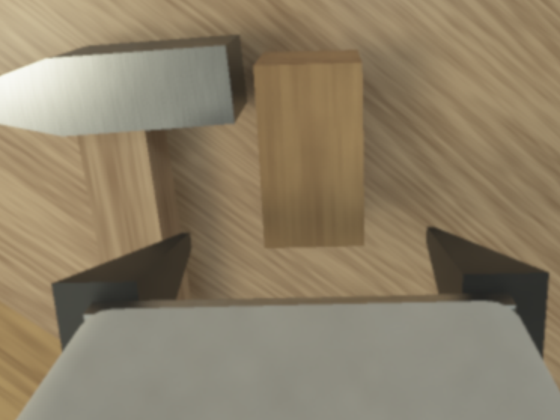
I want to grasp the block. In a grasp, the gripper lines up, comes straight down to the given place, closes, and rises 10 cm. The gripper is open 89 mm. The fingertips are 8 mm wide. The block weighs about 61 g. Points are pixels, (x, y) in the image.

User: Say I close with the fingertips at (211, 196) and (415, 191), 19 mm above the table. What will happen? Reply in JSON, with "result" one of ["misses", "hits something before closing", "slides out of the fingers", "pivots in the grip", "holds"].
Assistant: {"result": "holds"}
